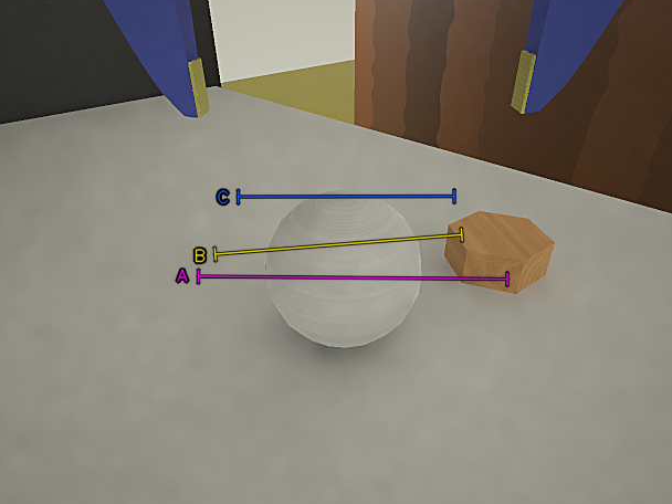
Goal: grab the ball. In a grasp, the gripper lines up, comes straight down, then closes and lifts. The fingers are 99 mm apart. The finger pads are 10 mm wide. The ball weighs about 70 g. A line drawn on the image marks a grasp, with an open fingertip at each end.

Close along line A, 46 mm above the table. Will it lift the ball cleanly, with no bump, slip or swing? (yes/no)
no
